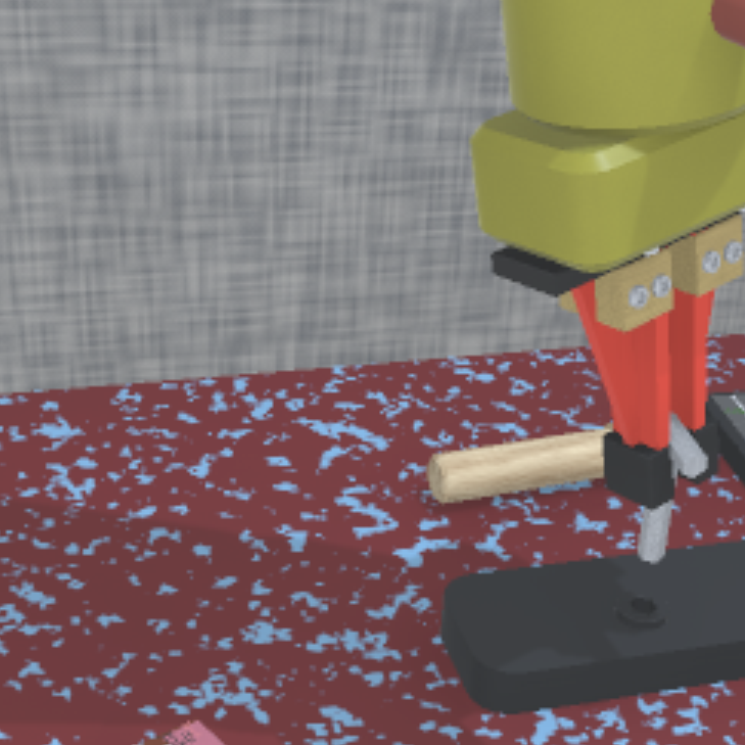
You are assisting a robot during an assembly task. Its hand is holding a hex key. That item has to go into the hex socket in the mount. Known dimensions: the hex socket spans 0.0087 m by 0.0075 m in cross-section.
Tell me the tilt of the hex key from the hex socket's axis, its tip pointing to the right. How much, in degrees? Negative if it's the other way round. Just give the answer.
1

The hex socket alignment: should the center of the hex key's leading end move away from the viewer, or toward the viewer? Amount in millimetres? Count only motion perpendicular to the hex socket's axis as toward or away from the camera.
away, 1 mm

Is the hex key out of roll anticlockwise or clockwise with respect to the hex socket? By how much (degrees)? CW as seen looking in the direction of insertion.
Hard to tell from this view: probably between 13° clockwise and 33° anticlockwise. I'd look again from closer, or from another side.

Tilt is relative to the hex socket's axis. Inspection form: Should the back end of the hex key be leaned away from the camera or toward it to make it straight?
The back end should be leaned 8° away from the camera.

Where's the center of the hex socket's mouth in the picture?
(643, 605)

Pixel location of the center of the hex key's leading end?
(650, 555)

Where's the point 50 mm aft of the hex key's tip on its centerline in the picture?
(670, 419)

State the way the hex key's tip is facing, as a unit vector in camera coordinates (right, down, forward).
[-0.05, 0.74, 0.67]

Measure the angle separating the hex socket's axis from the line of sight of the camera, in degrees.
54°

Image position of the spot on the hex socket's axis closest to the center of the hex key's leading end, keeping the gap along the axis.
(652, 552)

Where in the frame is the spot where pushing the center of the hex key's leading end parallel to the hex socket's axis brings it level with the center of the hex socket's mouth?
(641, 607)
